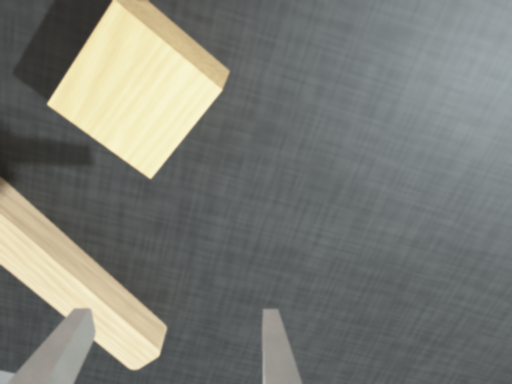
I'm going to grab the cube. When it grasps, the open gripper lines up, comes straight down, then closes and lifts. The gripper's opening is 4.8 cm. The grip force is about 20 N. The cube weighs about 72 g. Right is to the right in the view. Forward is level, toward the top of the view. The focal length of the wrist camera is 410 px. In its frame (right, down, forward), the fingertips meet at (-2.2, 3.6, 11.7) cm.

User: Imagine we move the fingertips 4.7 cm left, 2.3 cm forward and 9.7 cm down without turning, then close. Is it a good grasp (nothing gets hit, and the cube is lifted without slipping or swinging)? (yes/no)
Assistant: no

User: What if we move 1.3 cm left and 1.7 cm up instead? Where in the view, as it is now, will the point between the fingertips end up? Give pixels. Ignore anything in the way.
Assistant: (112, 368)

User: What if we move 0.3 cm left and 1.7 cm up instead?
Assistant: (153, 370)
